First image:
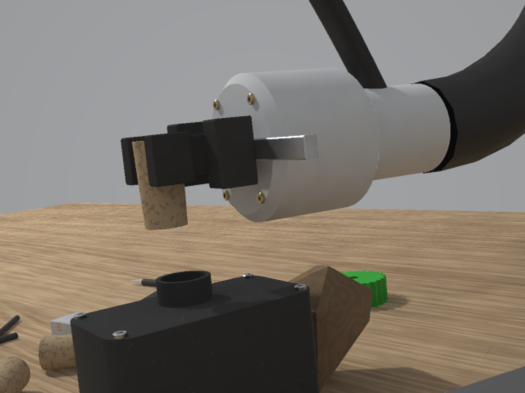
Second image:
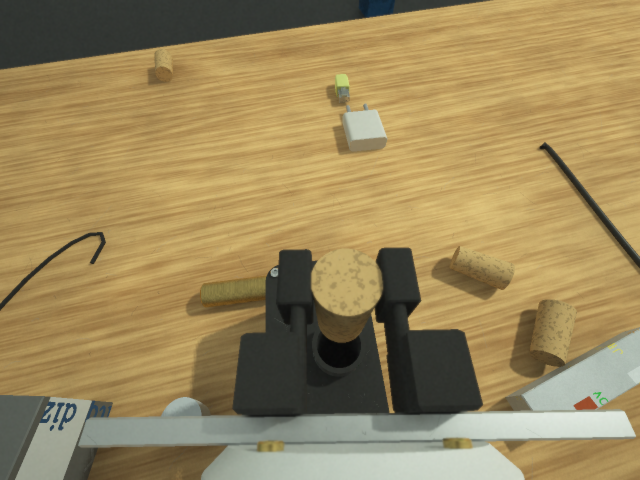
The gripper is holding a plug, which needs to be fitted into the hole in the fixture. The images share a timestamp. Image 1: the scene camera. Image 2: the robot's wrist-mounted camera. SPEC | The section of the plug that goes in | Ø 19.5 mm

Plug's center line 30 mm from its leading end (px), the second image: [345, 289]
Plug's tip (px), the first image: [166, 226]
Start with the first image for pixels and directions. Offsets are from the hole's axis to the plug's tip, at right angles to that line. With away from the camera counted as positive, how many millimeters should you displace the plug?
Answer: 1.6 mm
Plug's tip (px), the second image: [340, 318]
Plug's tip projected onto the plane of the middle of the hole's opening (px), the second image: [338, 333]
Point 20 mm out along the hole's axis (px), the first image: [177, 231]
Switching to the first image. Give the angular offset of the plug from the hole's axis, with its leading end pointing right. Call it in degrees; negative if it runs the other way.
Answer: 0
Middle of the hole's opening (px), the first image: [183, 276]
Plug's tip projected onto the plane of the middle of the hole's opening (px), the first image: [172, 278]
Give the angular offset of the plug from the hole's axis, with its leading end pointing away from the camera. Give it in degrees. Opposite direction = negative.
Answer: 0
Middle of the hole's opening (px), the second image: [338, 344]
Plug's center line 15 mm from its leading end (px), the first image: [162, 191]
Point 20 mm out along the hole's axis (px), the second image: [340, 333]
